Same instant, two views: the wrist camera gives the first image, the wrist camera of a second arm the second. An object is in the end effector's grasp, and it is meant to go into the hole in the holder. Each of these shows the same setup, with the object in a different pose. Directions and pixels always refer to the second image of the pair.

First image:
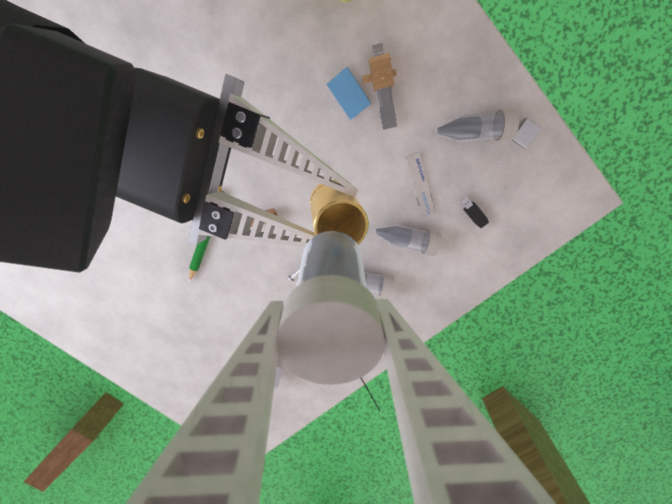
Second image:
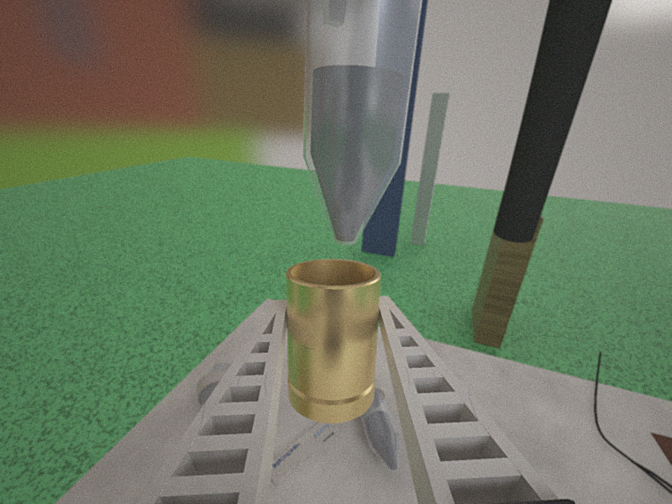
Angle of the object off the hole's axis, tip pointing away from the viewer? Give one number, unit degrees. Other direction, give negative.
7
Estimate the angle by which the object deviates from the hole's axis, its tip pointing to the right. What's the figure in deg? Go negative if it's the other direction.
-3
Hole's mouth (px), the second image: (333, 271)
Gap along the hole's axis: 10.4 mm

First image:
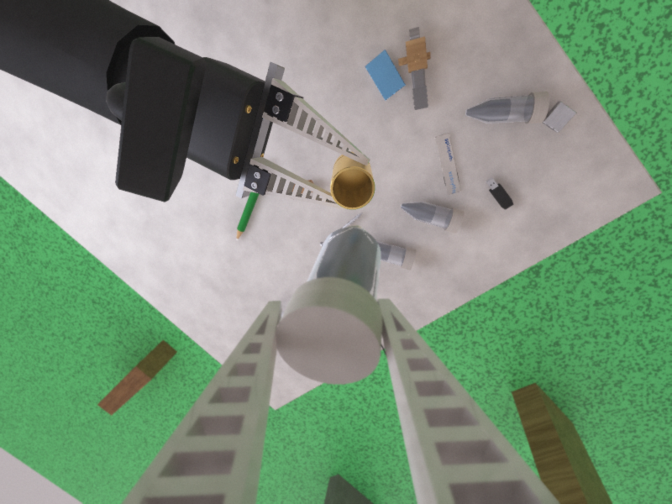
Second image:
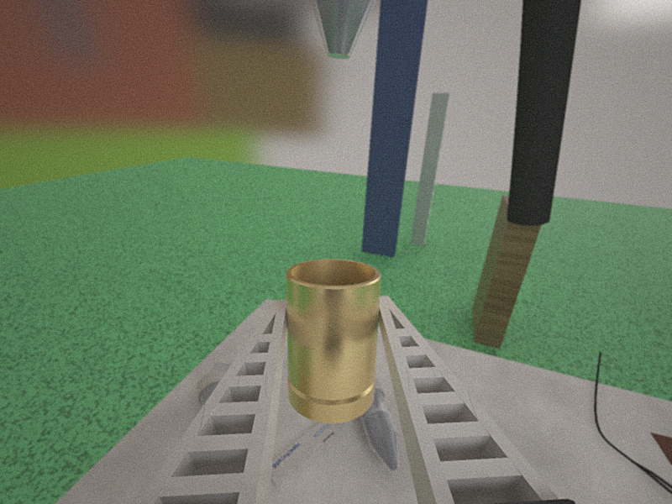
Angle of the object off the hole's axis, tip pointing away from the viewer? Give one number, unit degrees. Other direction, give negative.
7
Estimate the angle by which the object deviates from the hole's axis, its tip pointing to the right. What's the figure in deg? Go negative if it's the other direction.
-3
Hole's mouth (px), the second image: (333, 271)
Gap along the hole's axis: 59.1 mm

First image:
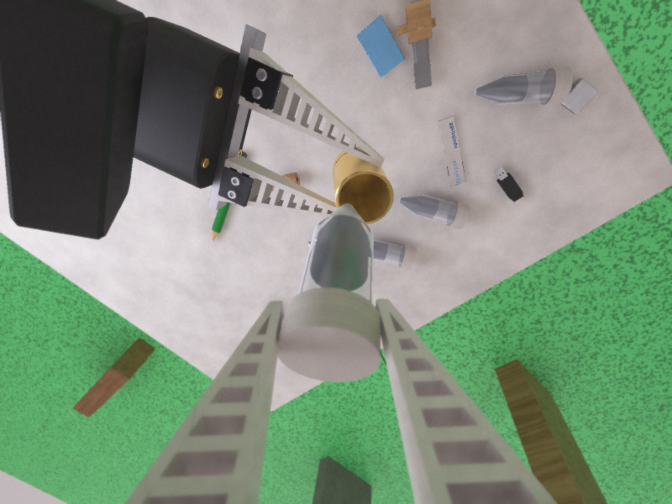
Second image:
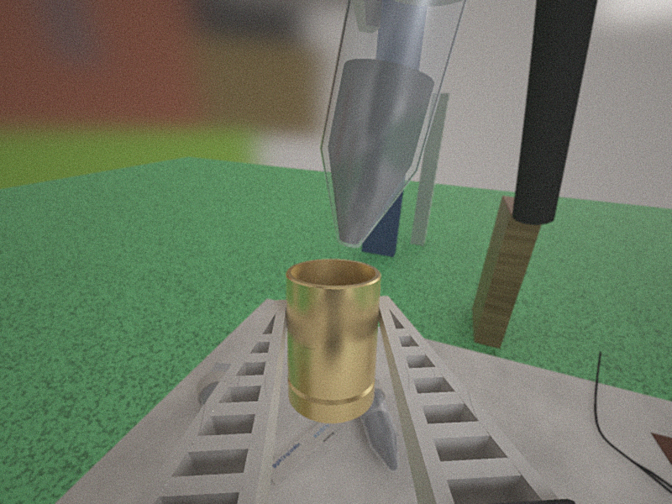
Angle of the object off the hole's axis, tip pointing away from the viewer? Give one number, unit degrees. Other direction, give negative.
4
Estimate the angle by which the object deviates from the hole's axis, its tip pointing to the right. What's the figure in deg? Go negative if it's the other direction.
-11
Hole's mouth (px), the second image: (333, 271)
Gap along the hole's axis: 10.6 mm
